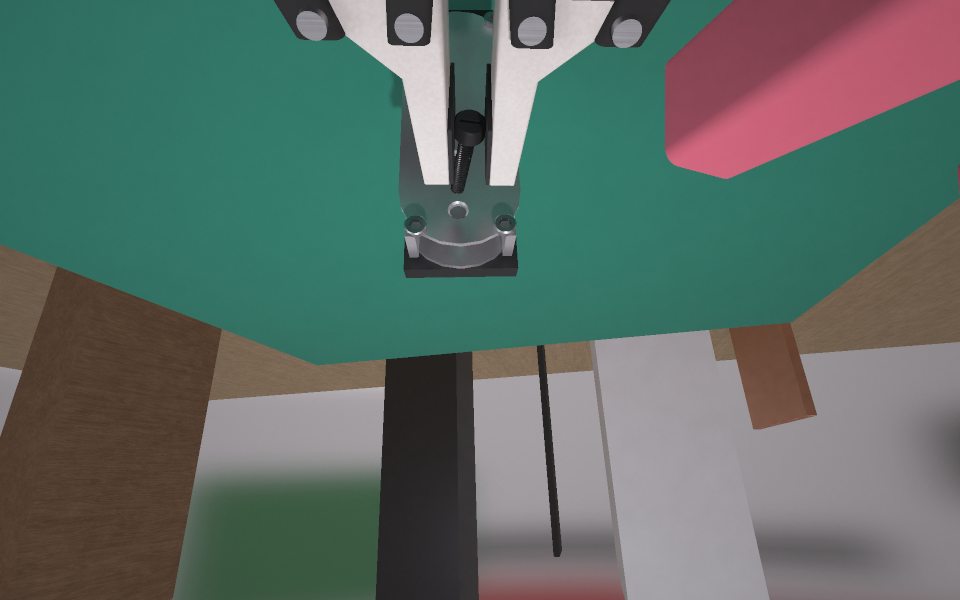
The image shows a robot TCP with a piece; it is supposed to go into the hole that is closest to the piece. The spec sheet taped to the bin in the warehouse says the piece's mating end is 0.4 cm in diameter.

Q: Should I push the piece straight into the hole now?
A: Not yet. Swing the piece's back end 7.8 degrees left, pivoting on its leading end. Then push it straight in.
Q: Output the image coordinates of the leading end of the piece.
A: [457, 188]
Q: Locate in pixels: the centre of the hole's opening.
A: [458, 210]
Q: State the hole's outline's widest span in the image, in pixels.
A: 17 px
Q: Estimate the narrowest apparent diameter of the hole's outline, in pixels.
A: 14 px
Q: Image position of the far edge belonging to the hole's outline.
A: [458, 202]
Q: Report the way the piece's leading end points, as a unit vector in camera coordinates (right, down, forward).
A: [-0.17, 0.36, 0.92]
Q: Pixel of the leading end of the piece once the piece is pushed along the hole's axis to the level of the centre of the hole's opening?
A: [457, 209]
